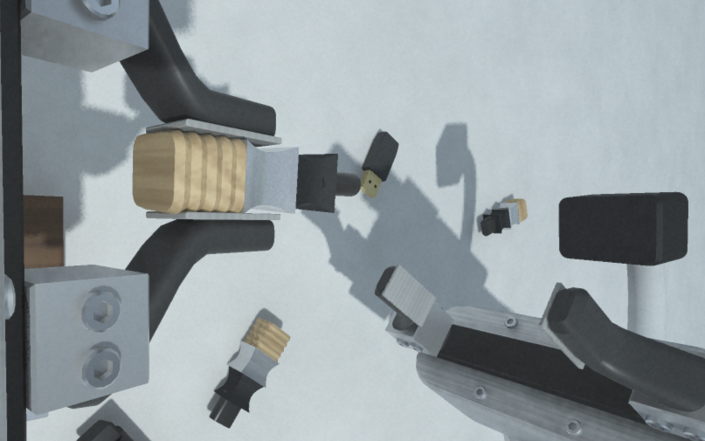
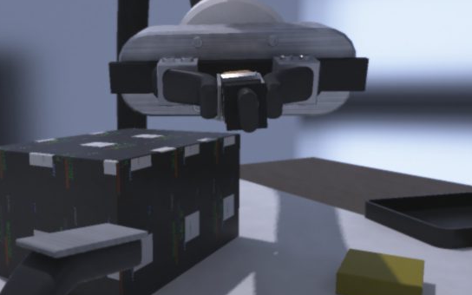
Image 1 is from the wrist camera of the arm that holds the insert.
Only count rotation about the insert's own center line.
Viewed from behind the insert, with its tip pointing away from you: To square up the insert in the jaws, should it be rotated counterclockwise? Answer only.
yes

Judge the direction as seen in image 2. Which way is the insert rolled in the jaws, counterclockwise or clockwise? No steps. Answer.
counterclockwise
